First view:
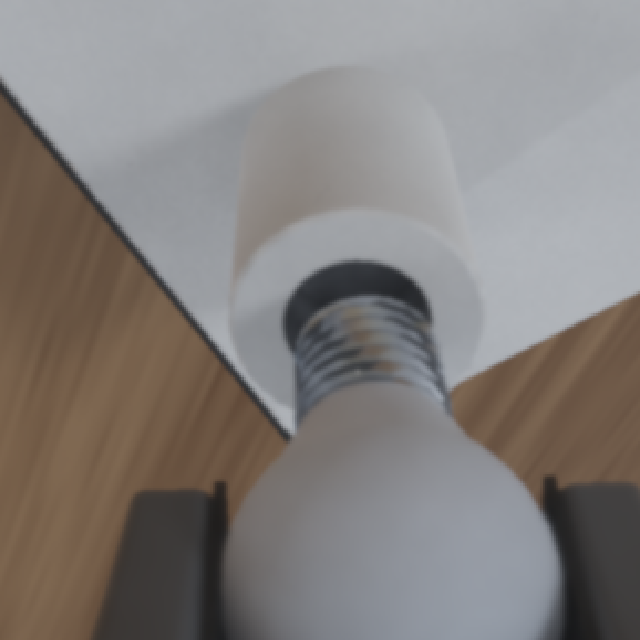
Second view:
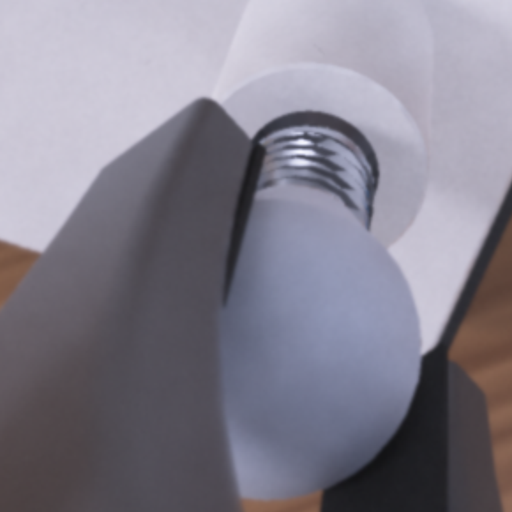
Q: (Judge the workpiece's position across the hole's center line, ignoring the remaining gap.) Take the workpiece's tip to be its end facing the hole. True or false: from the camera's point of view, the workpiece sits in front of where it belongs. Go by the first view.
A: False

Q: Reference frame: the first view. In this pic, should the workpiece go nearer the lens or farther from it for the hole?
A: Nearer
